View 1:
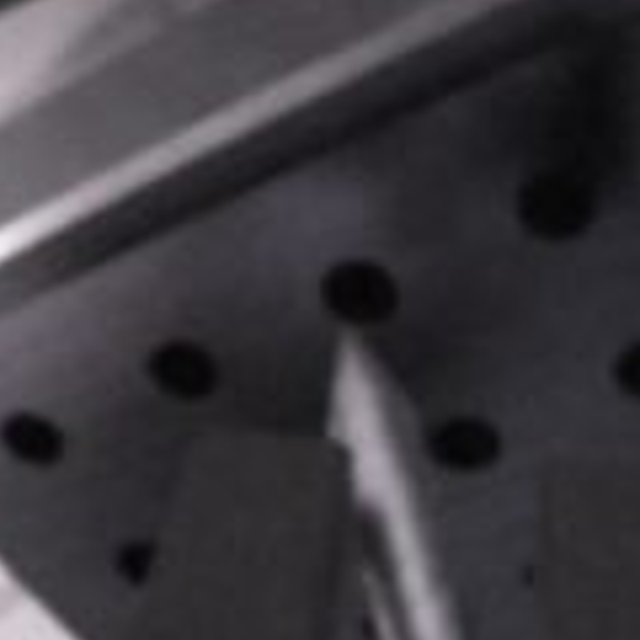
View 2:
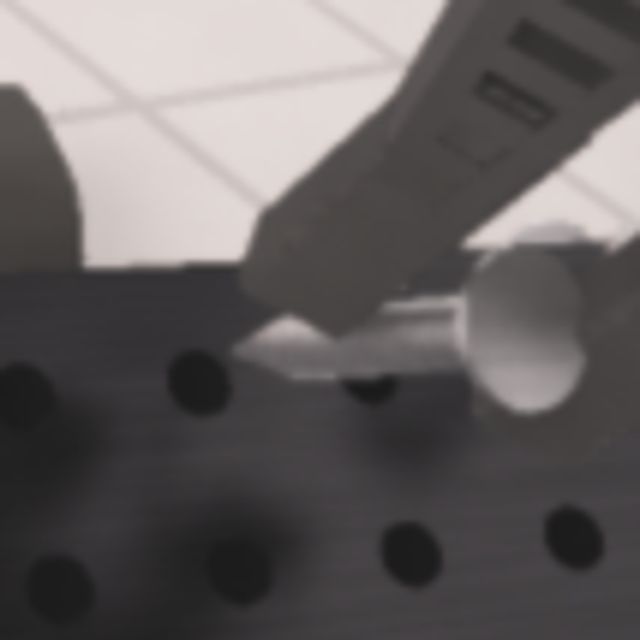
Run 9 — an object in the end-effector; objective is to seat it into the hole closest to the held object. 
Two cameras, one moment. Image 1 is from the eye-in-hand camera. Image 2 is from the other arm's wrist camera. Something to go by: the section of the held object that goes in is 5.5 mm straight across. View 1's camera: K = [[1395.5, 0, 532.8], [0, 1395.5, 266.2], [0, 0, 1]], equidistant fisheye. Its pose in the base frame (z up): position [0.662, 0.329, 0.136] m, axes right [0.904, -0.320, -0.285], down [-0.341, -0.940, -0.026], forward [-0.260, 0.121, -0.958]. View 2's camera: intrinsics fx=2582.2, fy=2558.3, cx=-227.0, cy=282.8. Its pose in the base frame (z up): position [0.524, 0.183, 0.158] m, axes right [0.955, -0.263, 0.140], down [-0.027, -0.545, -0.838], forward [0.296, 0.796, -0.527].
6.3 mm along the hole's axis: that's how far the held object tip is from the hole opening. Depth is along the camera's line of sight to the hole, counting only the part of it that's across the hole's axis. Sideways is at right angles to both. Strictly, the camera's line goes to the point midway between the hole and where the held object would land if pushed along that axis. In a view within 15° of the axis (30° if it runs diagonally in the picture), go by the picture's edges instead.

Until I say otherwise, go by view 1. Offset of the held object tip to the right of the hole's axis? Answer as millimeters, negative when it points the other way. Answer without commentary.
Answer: -0.3
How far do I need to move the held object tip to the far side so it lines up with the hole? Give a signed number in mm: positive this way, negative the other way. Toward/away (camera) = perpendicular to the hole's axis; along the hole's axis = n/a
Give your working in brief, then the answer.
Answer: View 1: leading end at [348, 331], hole at [359, 292]
View 2: leading end at [235, 351], hole at [199, 383]
Let g be the gap along the axis, d the offset away from view 1's camera, and s the offset to the right in view 1
s ≈ -0.3 mm
In view 1 it looks 2.8 mm out along the axis: 0.57 g + 0.82 d = 2.8
In view 2 it looks 4.0 mm out along the axis: 0.53 g - 0.78 d + 0.33 s = 4.0
Solving: g = 6.3 mm, d = -1.0 mm
Final answer: +1.0
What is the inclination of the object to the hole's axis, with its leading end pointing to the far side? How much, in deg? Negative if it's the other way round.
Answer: -5
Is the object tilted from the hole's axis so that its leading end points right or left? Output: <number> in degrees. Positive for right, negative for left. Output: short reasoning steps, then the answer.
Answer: Leading end at [348, 331]
20 mm back along its center line: [406, 554]
If it were straight, that would be at [310, 526]
The difference has a component of 101.5 px right
At about 16.6 px/mm, that's 101.5 / 16.6 = 6.1 mm
Its rear end leans asin(6.1 / 20) = 18° that way, so its leading end points left
Final answer: -18
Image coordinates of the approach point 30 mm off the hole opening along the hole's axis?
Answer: [304, 581]
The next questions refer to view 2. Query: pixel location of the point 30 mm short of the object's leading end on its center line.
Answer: [499, 330]
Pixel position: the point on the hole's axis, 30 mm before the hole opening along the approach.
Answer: [377, 264]
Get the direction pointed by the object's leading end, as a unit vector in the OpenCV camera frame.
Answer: [-0.49, 0.08, 0.87]
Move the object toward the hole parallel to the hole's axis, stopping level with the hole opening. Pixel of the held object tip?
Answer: [201, 374]
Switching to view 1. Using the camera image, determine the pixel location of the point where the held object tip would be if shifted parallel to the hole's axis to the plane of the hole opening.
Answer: [358, 282]
